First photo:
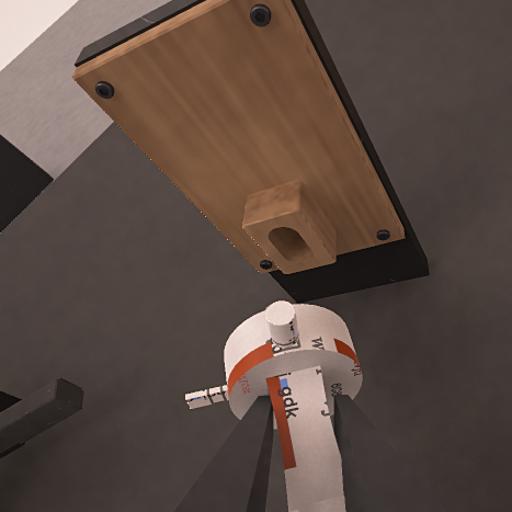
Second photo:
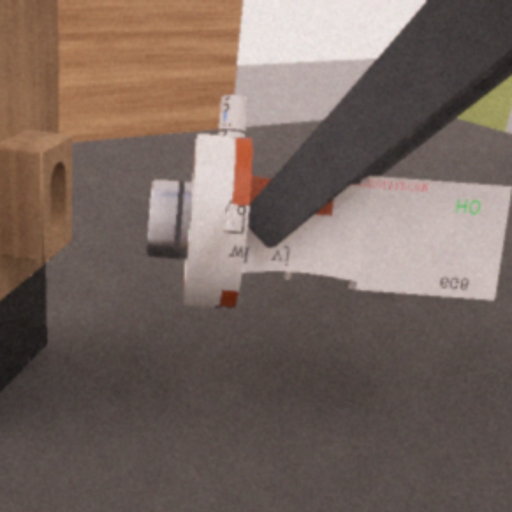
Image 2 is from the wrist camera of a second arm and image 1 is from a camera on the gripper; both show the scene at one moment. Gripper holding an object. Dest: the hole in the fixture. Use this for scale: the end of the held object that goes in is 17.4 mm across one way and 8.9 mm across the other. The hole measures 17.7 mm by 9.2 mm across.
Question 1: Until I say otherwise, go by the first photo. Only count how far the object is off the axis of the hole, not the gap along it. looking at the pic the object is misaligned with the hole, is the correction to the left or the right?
to the right
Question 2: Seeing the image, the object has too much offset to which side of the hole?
The left
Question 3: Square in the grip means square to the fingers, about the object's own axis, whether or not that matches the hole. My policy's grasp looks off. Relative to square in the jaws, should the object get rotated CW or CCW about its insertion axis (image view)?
CW
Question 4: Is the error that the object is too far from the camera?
Yes
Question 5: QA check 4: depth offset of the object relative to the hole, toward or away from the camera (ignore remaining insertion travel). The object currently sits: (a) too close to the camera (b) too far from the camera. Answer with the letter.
b
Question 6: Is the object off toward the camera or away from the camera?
away from the camera
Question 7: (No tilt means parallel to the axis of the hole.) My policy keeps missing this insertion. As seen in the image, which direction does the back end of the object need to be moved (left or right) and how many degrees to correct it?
Left, 14 degrees
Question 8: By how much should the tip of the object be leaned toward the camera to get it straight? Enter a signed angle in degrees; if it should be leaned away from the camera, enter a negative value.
7°
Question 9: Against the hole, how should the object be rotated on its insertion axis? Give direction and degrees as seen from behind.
Anticlockwise 22°
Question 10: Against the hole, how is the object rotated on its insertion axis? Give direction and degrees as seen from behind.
Clockwise 22°
